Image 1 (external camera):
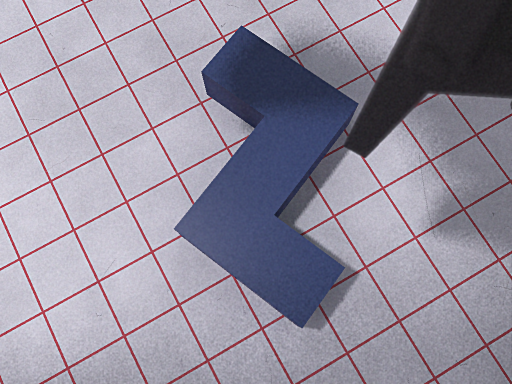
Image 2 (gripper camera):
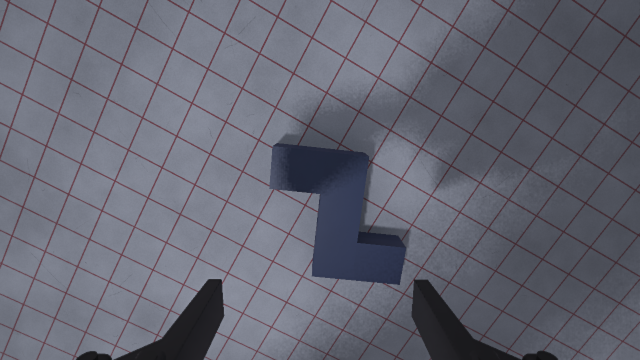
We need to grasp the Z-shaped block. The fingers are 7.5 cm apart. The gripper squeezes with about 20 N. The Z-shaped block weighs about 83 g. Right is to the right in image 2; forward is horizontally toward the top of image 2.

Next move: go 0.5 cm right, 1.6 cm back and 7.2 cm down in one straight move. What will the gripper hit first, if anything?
Nothing
